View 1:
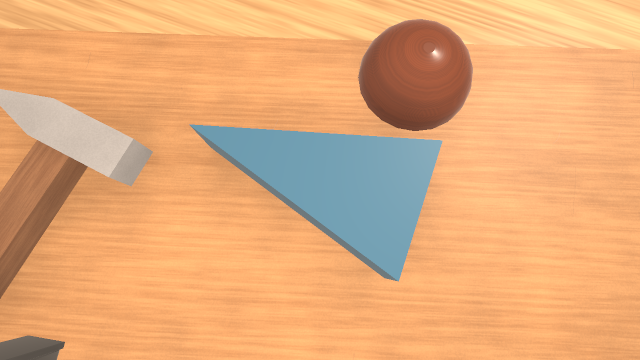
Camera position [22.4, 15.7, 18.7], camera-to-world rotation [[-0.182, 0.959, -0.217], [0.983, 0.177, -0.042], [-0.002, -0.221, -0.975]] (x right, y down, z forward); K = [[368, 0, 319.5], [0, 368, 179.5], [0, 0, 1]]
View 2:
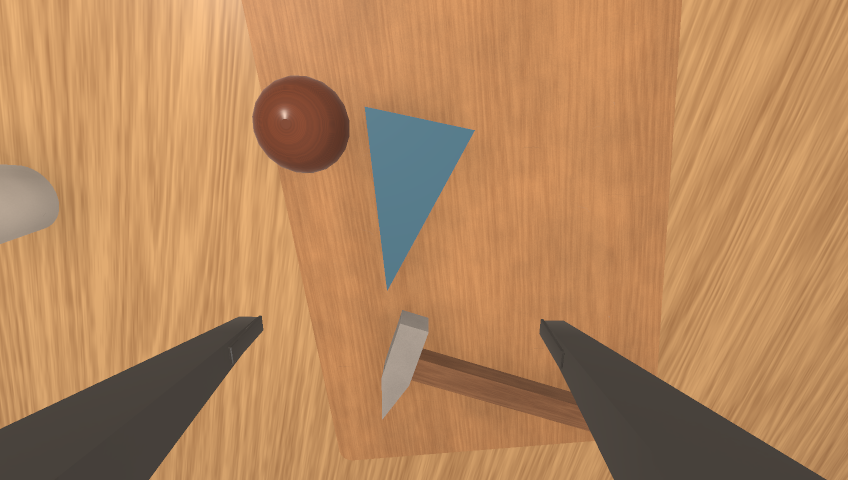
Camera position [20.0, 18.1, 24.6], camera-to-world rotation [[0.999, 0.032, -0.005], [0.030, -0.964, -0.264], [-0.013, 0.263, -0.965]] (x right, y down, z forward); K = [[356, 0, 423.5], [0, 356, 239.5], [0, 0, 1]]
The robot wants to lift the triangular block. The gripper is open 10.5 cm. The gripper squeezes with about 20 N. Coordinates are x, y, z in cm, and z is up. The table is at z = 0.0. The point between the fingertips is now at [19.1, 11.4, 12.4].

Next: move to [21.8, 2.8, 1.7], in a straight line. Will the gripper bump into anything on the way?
No

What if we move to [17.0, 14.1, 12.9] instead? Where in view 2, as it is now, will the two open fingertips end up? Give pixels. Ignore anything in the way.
[189, 259] and [491, 262]

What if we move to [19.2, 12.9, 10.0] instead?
[286, 264] and [529, 267]
